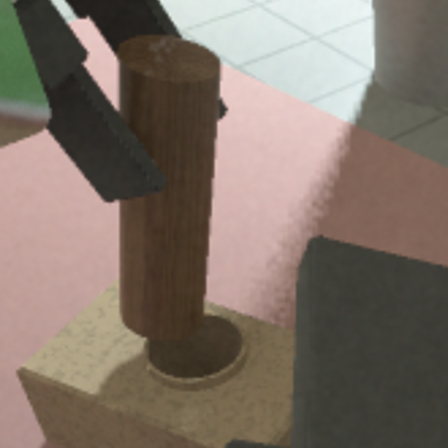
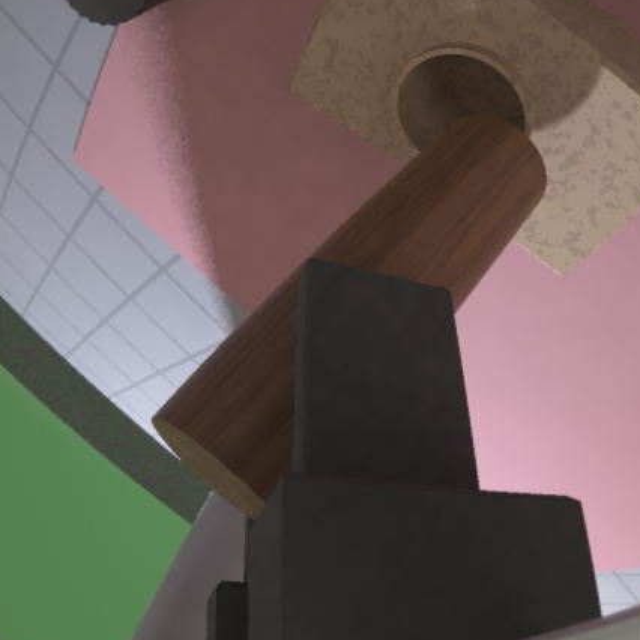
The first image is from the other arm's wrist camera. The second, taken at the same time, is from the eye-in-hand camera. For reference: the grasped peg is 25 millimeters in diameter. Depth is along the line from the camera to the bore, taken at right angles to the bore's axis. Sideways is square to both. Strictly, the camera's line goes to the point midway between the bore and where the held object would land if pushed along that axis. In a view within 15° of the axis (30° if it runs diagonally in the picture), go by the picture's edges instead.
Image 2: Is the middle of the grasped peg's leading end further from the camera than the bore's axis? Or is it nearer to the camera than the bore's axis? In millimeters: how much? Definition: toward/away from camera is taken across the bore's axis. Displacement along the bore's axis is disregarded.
3.1 mm further

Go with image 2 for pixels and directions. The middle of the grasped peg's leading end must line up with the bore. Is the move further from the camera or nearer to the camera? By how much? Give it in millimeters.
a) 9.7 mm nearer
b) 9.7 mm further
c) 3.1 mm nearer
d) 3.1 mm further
c

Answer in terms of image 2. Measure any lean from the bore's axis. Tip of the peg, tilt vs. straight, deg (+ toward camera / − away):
7.4°

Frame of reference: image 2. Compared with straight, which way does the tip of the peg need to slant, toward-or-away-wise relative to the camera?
Away from the camera

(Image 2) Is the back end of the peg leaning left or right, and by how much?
Left, 9.2°

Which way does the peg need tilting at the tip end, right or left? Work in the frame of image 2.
Left

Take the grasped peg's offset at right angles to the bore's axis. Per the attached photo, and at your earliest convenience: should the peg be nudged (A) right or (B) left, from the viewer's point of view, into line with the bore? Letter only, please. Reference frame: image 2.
B

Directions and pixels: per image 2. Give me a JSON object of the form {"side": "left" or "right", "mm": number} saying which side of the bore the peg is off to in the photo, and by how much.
{"side": "right", "mm": 11.9}
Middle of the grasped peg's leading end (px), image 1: x=162, y=314
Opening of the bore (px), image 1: x=195, y=345
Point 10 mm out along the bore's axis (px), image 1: x=190, y=321
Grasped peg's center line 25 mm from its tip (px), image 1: x=164, y=249
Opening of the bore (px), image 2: x=459, y=115
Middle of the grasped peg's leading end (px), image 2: x=492, y=167
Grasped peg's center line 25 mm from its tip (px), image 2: x=433, y=231
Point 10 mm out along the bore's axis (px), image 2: x=445, y=135
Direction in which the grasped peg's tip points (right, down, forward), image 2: [0.54, -0.69, 0.48]
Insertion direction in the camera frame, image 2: [0.37, -0.73, 0.58]
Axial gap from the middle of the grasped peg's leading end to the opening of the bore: 6.5 mm
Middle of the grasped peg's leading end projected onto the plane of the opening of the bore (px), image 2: x=499, y=153
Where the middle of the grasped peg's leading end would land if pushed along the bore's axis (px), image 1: x=166, y=329

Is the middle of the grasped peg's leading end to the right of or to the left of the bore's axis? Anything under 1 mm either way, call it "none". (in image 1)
Left
